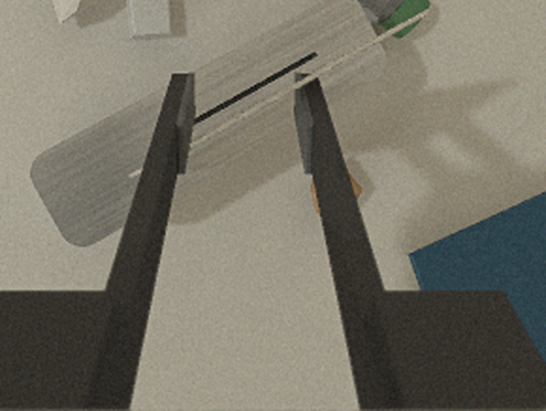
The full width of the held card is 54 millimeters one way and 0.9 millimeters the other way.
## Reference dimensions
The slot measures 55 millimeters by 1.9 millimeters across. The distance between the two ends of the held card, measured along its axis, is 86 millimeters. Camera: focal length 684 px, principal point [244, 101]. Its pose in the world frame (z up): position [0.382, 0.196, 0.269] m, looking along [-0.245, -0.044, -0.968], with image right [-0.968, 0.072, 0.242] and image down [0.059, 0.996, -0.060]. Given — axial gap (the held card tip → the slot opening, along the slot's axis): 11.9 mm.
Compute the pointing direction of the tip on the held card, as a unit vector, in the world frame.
[0.05, 0.10, -0.99]

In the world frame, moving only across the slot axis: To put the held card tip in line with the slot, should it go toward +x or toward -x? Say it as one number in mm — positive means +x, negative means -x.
-15.5

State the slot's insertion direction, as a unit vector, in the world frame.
[0.00, 0.00, -1.00]

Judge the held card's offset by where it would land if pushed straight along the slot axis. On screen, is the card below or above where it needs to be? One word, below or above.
below

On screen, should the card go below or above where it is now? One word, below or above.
above

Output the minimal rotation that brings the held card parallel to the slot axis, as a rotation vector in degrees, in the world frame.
[-6, 3, 0]

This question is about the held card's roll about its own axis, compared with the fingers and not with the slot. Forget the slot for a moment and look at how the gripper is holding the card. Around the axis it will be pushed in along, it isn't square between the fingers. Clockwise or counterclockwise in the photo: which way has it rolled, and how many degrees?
counterclockwise, 31 degrees

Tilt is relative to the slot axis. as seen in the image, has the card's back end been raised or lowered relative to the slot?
it's been raised.

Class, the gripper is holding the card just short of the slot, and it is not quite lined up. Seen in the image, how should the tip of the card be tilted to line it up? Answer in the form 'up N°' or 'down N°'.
up 6°

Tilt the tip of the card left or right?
Right

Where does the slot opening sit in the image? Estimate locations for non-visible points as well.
[246, 92]

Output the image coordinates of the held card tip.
[208, 131]

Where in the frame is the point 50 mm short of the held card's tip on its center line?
[258, 105]

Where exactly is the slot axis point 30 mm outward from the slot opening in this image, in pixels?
[272, 85]

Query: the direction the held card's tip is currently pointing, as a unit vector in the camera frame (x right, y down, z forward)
[-0.28, 0.16, 0.95]

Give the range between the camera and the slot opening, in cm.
22.0 cm

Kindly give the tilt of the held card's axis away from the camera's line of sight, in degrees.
15°

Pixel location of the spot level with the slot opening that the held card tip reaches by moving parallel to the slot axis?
[201, 132]
